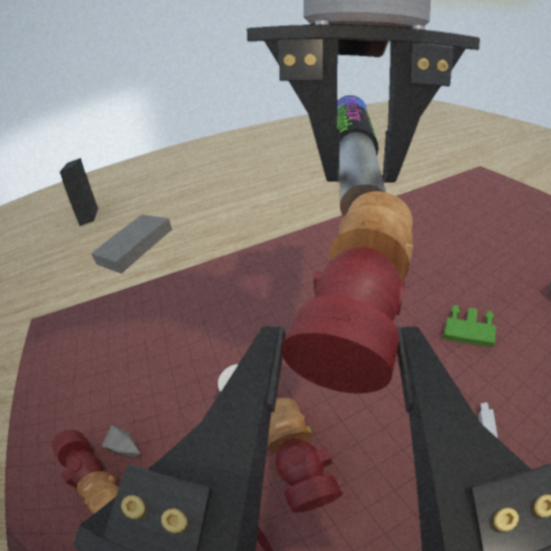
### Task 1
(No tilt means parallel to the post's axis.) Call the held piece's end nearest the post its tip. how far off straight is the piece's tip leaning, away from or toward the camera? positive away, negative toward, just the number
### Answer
+4°

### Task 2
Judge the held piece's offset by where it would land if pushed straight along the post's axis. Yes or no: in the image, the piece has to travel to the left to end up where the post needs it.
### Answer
Yes

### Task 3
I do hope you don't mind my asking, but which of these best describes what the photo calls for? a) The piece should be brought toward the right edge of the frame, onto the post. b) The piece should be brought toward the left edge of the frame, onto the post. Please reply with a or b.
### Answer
b

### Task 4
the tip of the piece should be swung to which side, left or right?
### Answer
left

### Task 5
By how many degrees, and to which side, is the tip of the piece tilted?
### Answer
15° to the right

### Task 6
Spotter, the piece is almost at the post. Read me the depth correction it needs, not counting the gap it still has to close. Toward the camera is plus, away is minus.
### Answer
+3.3 mm

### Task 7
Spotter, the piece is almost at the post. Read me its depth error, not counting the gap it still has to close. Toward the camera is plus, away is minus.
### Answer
-3.3 mm
